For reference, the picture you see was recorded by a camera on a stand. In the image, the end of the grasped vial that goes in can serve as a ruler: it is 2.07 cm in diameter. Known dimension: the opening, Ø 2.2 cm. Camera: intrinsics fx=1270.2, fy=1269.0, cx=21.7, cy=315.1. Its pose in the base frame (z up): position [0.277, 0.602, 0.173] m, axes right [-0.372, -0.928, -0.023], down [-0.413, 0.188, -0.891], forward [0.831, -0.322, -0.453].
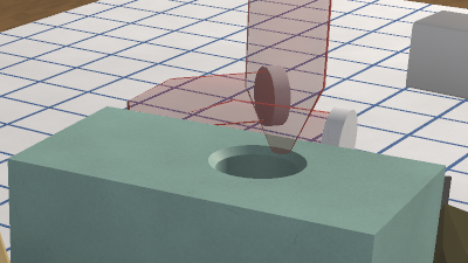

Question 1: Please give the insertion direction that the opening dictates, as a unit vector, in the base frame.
[0.00, 0.00, -1.00]

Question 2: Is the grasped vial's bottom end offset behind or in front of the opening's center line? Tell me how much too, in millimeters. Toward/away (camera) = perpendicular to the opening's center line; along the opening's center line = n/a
Behind, 5.9 mm

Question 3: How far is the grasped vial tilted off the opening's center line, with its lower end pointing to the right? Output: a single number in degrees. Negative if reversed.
+1

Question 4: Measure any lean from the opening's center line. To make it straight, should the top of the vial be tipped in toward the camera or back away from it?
It should be tipped 4 degrees back away from the camera.

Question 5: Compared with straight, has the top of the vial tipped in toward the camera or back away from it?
It has tipped 4 degrees in toward the camera.

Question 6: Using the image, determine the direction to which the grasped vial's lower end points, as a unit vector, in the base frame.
[0.05, -0.05, -1.00]

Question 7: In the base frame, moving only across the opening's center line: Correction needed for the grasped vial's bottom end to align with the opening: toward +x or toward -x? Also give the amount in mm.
-x, 1.7 mm
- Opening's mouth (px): (257, 161)
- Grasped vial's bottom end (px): (281, 150)
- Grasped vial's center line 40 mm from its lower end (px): (289, 4)
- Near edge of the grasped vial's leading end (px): (280, 154)
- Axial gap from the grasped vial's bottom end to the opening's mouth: 1.3 mm
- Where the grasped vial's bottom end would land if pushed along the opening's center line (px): (280, 154)
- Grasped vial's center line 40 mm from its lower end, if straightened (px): (291, 1)
